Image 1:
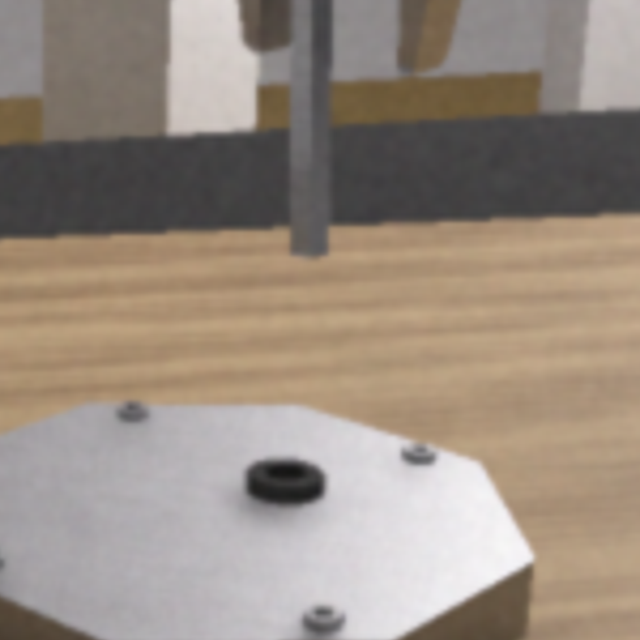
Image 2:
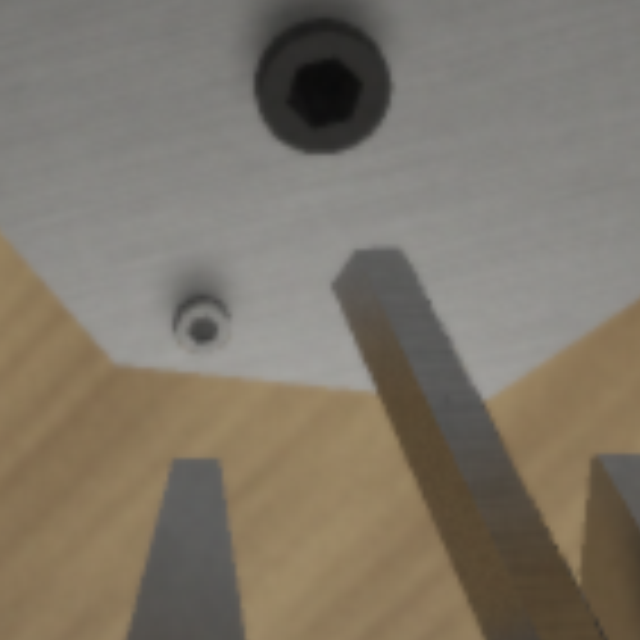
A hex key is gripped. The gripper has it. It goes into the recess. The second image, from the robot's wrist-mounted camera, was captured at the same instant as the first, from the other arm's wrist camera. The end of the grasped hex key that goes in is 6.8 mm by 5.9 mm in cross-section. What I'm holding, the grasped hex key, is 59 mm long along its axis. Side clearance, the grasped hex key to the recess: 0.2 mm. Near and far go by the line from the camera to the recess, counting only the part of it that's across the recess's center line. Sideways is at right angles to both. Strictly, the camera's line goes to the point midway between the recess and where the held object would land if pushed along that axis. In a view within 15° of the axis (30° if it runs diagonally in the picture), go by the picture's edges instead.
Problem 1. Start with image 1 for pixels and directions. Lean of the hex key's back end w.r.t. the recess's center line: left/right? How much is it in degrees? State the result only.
left, 3°

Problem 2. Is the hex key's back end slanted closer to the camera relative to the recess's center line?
no

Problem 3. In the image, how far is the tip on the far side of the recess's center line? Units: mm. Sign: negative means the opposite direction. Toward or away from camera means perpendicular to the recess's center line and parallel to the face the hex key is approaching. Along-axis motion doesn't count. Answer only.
2.9

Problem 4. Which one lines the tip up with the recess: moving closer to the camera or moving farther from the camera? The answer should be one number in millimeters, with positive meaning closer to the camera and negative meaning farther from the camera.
2.9

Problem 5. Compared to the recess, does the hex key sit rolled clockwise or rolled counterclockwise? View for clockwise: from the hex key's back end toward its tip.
clockwise
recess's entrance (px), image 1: [286, 472]
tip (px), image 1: [309, 254]
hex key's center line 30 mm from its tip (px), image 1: [311, 52]
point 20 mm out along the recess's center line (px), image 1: [292, 348]
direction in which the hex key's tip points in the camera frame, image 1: [0.01, 0.98, 0.19]
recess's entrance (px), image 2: [324, 93]
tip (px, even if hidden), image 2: [374, 280]
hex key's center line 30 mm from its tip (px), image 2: [489, 521]
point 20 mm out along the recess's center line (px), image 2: [352, 171]
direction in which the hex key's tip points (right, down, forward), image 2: [-0.11, -0.45, 0.89]
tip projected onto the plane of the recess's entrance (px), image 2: [323, 127]
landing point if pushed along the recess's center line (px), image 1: [297, 465]

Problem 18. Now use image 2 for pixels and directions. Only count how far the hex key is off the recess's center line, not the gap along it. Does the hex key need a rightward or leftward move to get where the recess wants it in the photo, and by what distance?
Rightward, 1.2 mm

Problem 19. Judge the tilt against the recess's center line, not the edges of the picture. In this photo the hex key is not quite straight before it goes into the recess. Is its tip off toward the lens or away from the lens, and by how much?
Toward the lens, 7°

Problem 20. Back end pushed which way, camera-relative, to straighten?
Toward the camera.
